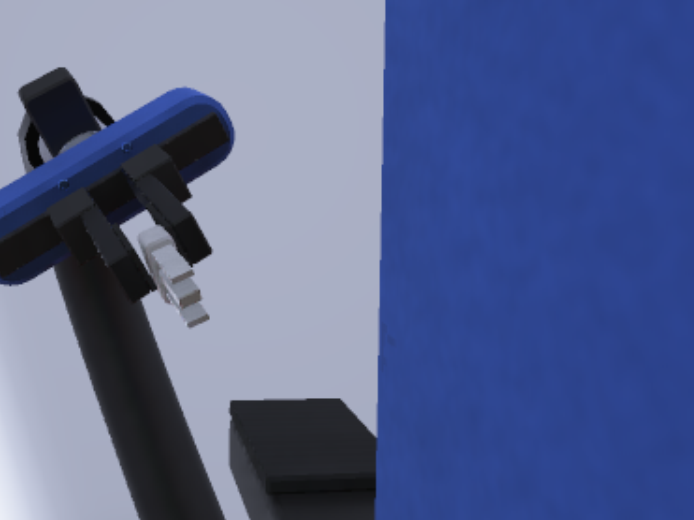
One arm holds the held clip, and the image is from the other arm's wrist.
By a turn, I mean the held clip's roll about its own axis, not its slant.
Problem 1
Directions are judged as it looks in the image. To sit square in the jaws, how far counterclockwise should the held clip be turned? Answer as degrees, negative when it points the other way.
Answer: 9
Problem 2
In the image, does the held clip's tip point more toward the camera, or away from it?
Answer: Toward
